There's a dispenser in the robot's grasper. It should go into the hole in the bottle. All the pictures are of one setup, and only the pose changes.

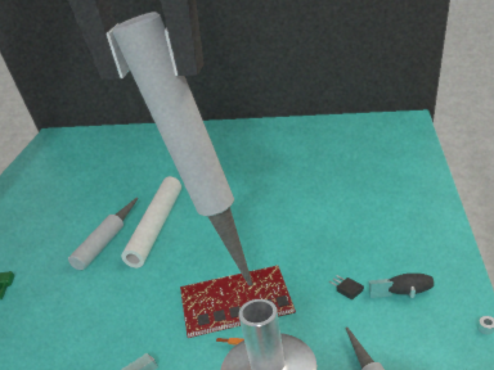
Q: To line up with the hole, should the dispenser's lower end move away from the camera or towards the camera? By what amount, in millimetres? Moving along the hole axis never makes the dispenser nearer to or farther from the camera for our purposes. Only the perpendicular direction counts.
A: away, 4.2 mm
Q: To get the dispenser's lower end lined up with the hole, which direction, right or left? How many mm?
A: right, 0.9 mm
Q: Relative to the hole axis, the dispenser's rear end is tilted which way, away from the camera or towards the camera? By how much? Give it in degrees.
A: away, 6°

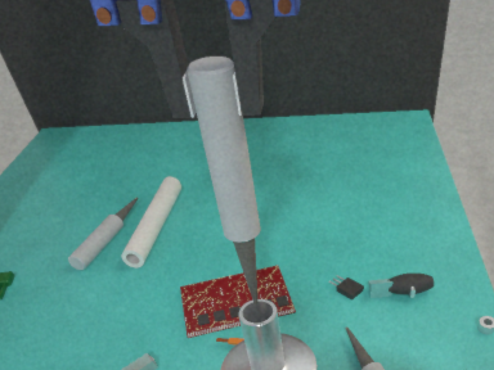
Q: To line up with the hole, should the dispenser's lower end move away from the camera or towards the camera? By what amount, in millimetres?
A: 0.0 mm
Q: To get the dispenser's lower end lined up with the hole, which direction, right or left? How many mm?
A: 0.0 mm
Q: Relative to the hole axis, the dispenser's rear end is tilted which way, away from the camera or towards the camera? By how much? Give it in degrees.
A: 0°

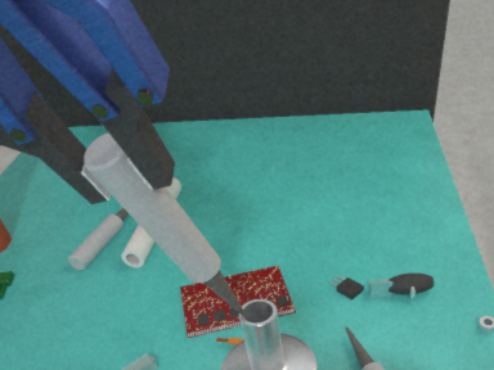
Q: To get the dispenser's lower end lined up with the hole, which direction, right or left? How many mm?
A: right, 8.1 mm
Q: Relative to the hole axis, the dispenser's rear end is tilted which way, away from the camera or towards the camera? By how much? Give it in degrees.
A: towards, 12°

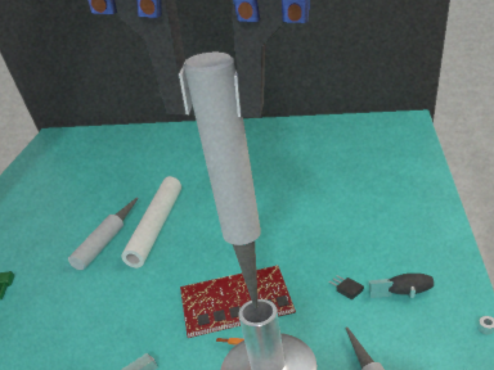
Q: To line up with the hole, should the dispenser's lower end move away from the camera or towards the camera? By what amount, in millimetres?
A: away, 6.9 mm
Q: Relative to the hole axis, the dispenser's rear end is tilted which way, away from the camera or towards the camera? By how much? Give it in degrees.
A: 0°

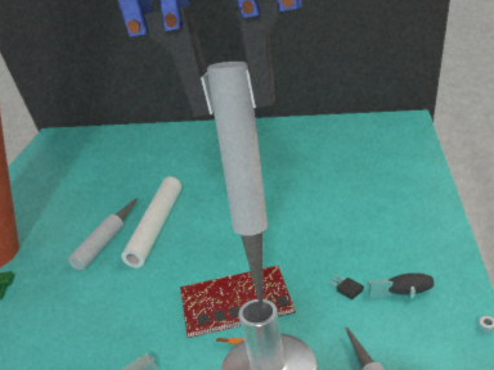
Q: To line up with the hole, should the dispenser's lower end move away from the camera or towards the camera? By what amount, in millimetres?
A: towards, 5.5 mm
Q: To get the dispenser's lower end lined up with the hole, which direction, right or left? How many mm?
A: left, 2.7 mm
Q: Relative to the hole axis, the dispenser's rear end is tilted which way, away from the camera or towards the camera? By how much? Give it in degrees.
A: away, 10°

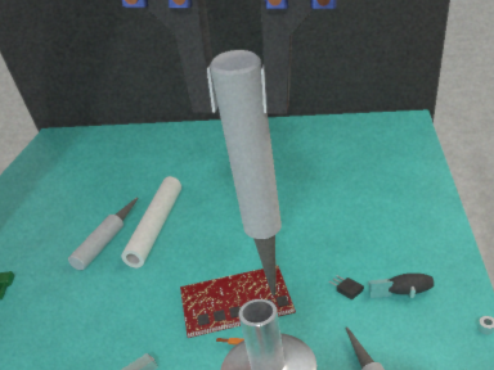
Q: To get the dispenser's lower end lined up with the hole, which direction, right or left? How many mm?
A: left, 10.5 mm
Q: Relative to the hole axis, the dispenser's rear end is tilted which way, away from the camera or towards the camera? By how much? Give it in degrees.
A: towards, 6°
